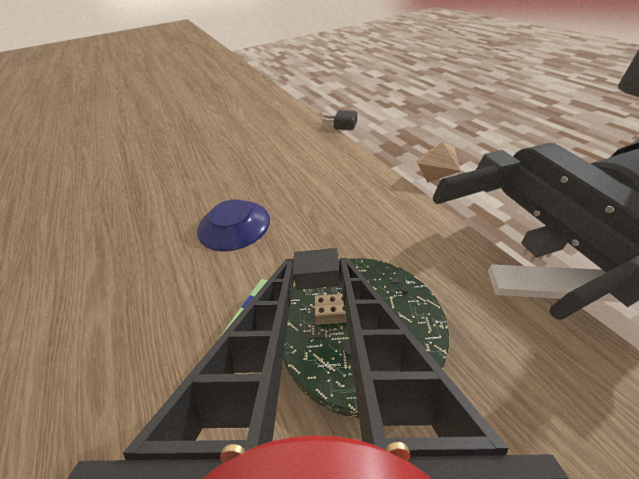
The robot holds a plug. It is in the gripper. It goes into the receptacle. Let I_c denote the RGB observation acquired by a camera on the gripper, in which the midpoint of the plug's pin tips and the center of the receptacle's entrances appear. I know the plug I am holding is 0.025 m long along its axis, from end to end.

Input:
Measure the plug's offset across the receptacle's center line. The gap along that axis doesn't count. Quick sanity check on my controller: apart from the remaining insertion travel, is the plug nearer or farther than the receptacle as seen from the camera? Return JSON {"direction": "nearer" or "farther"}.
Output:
{"direction": "nearer"}
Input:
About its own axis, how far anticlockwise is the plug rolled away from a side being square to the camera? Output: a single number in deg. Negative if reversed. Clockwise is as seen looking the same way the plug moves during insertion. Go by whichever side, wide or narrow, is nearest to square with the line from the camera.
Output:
-9
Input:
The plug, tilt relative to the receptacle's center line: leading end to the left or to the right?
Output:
right
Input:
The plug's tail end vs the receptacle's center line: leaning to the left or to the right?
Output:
left
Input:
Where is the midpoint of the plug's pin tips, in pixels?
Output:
(321, 286)
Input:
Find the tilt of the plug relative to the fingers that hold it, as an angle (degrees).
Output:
67°
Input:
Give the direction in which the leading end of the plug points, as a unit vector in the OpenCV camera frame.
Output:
[0.13, 0.70, 0.70]
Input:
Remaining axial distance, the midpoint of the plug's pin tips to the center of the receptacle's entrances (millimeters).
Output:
26.9 mm
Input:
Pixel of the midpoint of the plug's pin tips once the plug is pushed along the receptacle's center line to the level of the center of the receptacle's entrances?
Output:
(323, 310)
